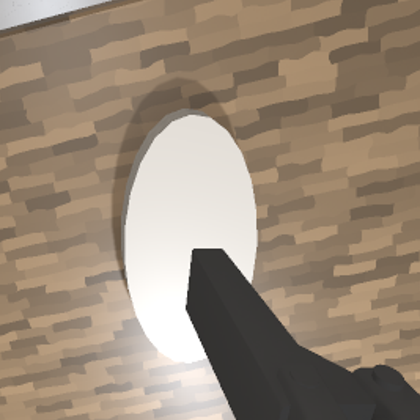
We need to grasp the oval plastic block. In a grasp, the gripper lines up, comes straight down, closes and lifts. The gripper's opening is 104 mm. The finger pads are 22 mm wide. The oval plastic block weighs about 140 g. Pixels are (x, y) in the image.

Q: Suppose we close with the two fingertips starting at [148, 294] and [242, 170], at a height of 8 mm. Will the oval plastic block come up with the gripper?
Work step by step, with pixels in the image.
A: Way in: a finger hits the oval plastic block at [232, 164].
Answer: No
